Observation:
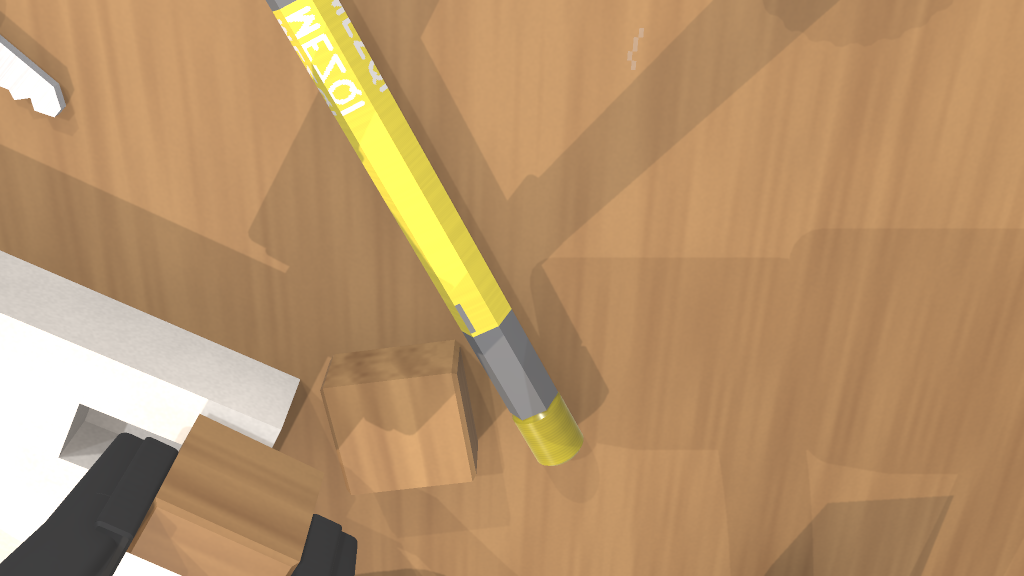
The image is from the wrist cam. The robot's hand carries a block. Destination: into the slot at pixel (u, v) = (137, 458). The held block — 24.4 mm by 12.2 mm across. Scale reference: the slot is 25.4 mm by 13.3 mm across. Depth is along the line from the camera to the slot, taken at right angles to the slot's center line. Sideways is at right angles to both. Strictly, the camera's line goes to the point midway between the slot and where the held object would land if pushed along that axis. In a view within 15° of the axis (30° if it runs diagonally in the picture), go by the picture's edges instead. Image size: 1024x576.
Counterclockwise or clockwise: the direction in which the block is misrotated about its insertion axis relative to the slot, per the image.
clockwise

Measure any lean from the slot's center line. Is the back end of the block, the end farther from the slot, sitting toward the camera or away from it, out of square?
Toward the camera

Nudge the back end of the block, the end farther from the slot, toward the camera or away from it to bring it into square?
Away from it

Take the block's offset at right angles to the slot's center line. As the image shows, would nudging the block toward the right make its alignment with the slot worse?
Yes

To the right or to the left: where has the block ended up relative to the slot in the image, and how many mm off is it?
To the right, 18.4 mm

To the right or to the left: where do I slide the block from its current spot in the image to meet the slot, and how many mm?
To the left, 18.4 mm
